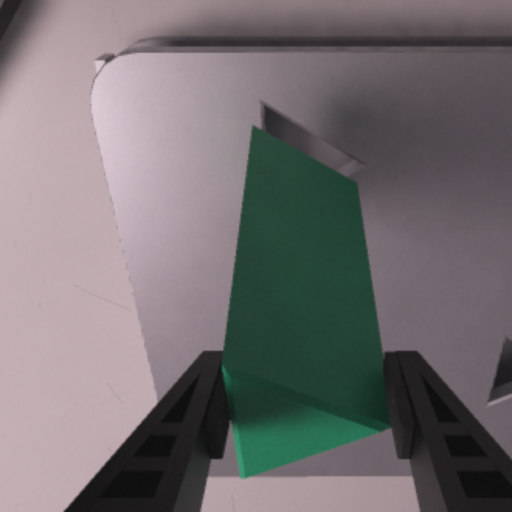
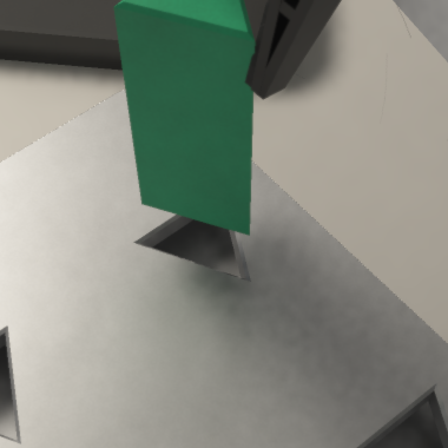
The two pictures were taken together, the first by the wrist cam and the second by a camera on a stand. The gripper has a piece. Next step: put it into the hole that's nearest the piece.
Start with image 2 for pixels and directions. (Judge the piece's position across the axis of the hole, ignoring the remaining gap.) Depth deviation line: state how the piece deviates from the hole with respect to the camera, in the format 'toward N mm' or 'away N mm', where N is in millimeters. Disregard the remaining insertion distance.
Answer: away 2.3 mm

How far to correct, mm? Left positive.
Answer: -0.8 mm

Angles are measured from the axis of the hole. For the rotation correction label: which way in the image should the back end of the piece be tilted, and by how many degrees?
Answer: Right, 5°

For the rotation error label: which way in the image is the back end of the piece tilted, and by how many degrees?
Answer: Left, 5°

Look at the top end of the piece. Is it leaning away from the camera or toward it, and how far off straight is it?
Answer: Toward the camera, 6 degrees
